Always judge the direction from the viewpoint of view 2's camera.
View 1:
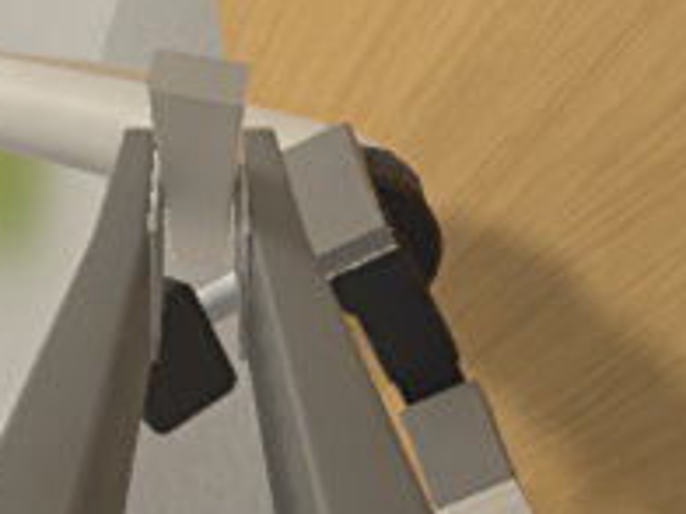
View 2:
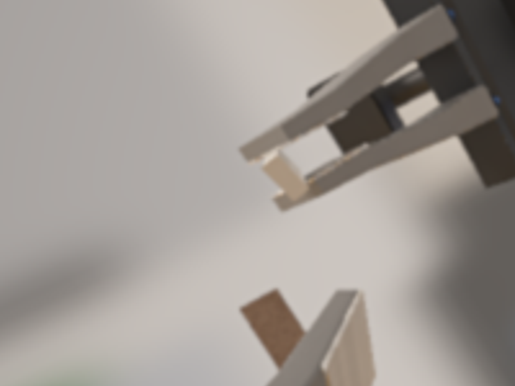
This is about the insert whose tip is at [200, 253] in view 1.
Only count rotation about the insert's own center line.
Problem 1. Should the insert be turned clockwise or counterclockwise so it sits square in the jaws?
Clockwise
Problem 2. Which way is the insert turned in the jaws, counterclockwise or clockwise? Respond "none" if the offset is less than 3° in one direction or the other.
Counterclockwise
